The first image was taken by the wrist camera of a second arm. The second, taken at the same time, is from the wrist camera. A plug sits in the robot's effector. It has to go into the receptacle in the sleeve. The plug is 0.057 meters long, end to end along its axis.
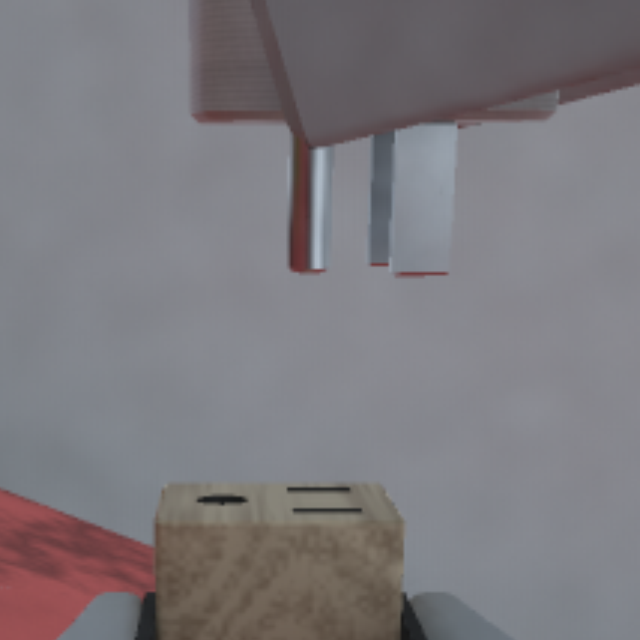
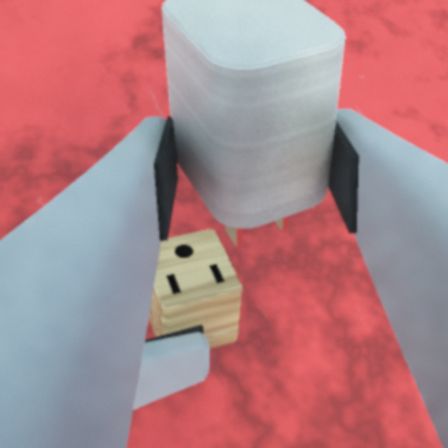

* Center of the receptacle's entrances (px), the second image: (189, 265)
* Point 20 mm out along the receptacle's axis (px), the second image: (191, 213)
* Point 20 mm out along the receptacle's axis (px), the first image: (278, 309)
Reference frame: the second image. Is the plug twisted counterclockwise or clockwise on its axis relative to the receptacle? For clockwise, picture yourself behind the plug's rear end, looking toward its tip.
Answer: Counterclockwise
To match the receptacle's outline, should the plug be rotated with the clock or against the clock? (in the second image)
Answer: with
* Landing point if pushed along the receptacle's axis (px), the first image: (354, 481)
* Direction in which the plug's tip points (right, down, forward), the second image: [0.02, 0.80, 0.60]
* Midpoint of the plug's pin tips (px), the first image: (361, 271)
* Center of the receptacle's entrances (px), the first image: (276, 499)
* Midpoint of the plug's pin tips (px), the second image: (247, 218)
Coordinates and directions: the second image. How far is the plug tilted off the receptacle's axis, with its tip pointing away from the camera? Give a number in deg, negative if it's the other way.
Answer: 1
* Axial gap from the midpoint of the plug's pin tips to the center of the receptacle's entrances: 2.37 cm
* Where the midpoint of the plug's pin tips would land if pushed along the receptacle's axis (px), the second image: (241, 280)
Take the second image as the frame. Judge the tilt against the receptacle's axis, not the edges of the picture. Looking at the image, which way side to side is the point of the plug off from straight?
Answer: Right
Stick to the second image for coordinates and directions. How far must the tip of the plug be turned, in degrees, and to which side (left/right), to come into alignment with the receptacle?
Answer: 4 degrees, left
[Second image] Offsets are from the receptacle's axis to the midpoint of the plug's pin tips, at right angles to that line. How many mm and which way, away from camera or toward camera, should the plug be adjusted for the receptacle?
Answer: 4.5 mm away from the camera.
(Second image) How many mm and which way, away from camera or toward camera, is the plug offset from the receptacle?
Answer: 4.5 mm toward the camera.
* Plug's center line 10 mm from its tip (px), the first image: (364, 175)
